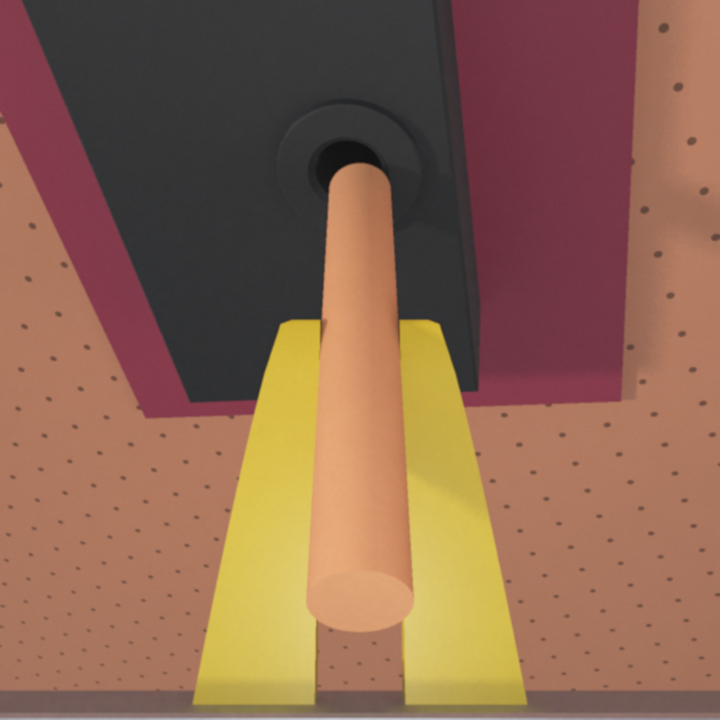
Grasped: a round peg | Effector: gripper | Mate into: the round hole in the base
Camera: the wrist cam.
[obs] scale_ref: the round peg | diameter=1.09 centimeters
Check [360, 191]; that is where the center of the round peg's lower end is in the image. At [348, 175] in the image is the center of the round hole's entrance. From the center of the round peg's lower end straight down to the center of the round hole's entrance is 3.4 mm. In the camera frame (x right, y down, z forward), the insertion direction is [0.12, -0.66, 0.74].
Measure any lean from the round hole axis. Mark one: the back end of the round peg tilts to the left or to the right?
right
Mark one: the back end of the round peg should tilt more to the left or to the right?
left
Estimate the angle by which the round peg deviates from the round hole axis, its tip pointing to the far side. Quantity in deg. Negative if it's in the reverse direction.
2
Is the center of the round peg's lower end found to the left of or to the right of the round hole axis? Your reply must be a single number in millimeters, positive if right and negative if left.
2.8
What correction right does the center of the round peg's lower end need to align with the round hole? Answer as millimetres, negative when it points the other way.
-2.8
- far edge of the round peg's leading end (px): [353, 217]
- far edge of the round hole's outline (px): [341, 204]
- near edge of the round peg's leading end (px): [367, 164]
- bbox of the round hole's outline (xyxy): [314, 143, 382, 205]
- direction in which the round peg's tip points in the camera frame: [0.00, -0.65, 0.76]
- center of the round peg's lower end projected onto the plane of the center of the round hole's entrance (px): [362, 181]
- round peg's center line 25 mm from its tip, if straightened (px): [340, 272]
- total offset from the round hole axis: 2.8 mm
